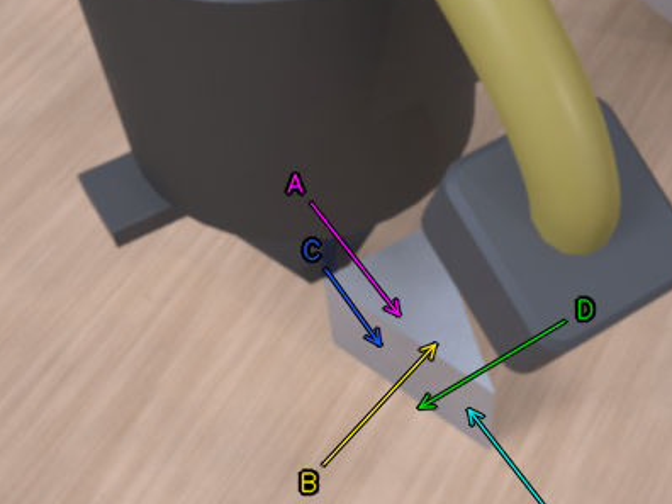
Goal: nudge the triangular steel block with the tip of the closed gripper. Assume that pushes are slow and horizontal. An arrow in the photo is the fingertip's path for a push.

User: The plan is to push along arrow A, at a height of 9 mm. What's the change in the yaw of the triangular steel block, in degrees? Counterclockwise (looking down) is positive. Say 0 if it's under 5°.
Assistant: 0

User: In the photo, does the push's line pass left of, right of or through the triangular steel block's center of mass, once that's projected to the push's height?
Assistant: Through it

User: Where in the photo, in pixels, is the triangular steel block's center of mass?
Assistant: (416, 328)
